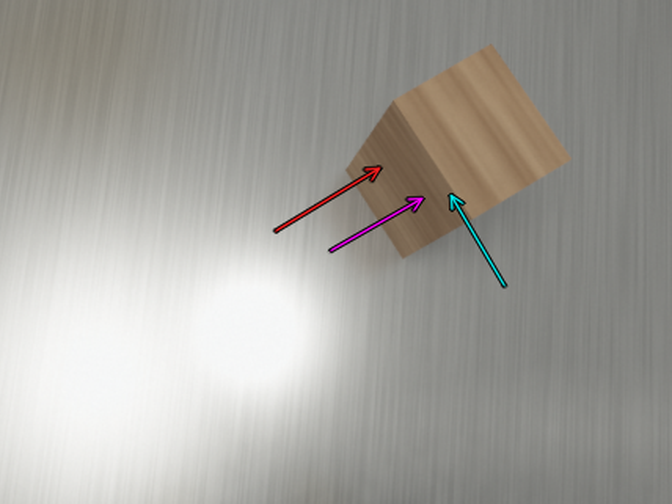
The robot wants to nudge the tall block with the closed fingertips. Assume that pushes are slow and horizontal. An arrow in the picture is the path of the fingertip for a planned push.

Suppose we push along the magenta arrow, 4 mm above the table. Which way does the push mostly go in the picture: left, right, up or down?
right

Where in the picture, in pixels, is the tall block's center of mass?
(441, 165)

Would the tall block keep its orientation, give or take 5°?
No
